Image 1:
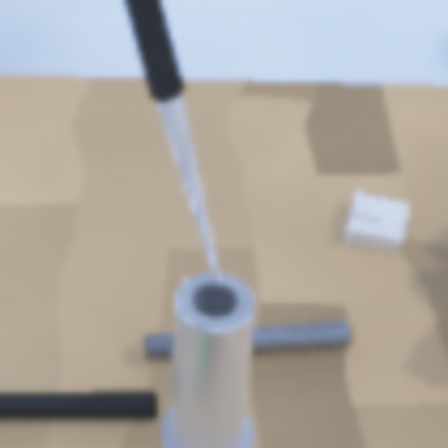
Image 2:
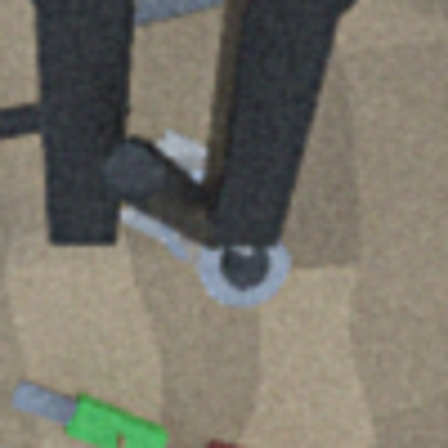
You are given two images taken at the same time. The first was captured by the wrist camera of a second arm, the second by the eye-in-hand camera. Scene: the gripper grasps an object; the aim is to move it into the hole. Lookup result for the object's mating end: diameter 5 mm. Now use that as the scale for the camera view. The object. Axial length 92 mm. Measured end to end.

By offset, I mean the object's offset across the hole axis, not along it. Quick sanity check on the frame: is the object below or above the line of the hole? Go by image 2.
Above

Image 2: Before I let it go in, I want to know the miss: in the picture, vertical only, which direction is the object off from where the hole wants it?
Up

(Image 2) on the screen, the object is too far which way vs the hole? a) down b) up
b

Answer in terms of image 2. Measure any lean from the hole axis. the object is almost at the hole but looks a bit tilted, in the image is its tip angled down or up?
its tip is angled down.

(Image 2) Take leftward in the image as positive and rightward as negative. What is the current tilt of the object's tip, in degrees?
-18.3°
